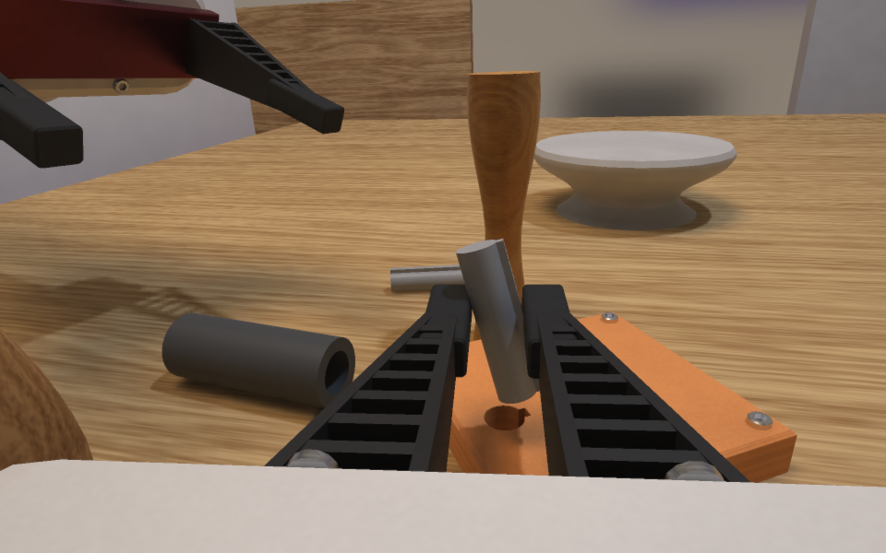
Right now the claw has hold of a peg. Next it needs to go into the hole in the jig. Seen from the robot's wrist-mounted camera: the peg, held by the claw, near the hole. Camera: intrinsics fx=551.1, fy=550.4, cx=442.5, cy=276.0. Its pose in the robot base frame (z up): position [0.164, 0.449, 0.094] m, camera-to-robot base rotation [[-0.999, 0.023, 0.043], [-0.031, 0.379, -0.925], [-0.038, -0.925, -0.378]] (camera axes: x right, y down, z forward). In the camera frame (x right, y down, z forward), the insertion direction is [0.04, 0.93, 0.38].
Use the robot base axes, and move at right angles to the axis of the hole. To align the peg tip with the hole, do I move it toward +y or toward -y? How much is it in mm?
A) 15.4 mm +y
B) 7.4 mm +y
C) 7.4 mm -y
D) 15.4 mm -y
C

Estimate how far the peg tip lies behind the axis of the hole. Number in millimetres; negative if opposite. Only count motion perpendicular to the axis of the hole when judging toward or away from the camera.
-7.2

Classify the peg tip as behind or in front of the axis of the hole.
In front

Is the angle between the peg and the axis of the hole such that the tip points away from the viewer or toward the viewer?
Toward

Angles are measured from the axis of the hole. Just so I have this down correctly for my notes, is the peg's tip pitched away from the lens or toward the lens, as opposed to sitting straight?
Toward

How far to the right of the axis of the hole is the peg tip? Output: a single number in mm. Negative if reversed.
2.9

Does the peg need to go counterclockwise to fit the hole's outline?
Yes

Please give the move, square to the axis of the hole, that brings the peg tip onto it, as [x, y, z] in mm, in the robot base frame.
[2.3, -7.4, 0.0]

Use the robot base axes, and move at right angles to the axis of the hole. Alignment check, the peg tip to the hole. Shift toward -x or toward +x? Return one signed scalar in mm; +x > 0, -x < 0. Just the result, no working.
2.3

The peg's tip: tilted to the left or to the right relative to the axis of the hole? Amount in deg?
15° right

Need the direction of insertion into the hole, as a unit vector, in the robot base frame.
[0.00, 0.00, -1.00]

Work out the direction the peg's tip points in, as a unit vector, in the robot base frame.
[-0.25, 0.14, -0.96]
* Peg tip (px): (517, 393)
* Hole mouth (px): (504, 417)
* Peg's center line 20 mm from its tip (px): (493, 310)
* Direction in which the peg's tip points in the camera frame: [0.28, 0.93, 0.22]
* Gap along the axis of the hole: 11.8 mm
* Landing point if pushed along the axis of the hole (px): (516, 437)
